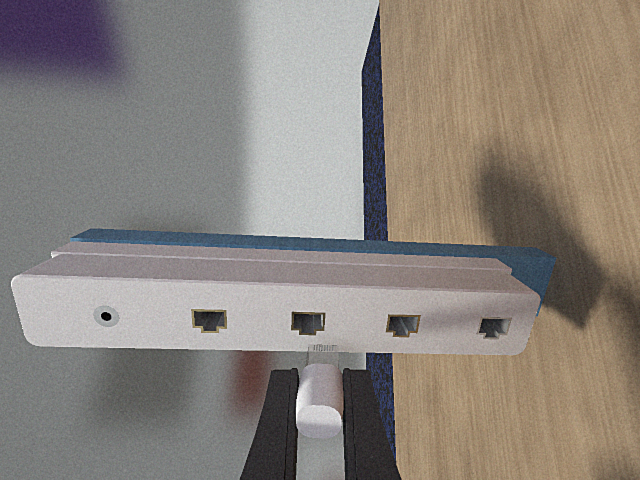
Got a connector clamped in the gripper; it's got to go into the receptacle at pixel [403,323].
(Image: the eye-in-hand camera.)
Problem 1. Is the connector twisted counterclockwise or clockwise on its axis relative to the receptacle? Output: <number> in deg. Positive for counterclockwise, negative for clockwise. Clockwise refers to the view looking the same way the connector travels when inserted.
4

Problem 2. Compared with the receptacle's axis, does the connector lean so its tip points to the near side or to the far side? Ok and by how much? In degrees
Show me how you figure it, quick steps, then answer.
Tip at [323, 351]
30 mm back along its center line: [319, 414]
If it were straight, that would be at [329, 417]
The difference has a component of 5.7 px to the near side
At about 2.6 px/mm, that's 5.7 / 2.6 = 2.2 mm
Its rear end leans asin(2.2 / 30) = 4° that way, so its tip points to the far side
Answer: Far side, 4°

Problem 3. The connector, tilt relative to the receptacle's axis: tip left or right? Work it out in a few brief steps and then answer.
Tip at [323, 351]
30 mm back along its center line: [319, 414]
If it were straight, that would be at [329, 417]
The difference has a component of 8.6 px left
At about 3.32 px/mm, that's 8.6 / 3.32 = 2.6 mm
Its rear end leans asin(2.6 / 30) = 5° that way, so its tip points right
Answer: Right
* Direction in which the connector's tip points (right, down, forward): [0.05, -0.27, 0.96]
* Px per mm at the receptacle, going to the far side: 2.0
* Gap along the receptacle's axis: 11.0 mm
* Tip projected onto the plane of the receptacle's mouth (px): [322, 334]
